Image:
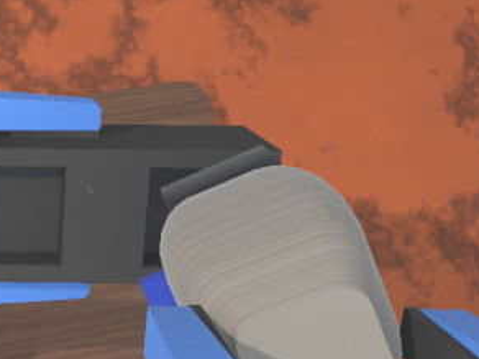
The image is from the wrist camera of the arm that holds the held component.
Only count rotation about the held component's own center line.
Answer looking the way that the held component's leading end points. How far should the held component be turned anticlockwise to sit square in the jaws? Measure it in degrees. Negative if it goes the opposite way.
-27
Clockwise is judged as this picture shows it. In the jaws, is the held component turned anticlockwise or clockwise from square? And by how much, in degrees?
27° anticlockwise
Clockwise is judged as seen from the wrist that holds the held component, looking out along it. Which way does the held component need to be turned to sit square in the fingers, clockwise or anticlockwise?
clockwise
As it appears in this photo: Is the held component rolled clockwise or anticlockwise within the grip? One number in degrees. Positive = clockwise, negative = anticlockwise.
-27
